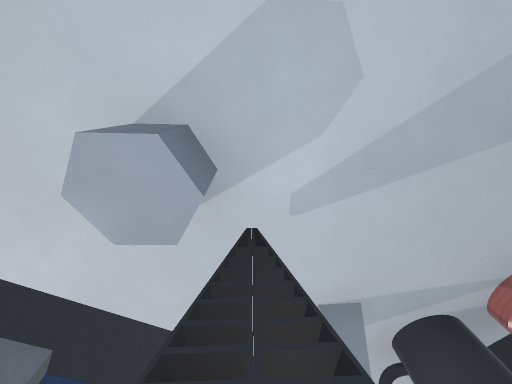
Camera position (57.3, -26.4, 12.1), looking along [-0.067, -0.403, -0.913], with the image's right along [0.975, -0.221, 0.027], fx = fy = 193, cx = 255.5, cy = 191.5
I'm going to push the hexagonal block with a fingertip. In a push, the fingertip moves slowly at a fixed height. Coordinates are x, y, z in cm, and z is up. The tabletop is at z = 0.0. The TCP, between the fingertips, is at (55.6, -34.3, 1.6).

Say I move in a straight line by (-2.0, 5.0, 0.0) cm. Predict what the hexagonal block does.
It slides, and turns counterclockwise by about 30° (seen from above).

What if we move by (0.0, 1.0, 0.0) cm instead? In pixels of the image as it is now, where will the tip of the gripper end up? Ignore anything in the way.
(248, 225)

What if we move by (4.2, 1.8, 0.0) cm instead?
(310, 201)
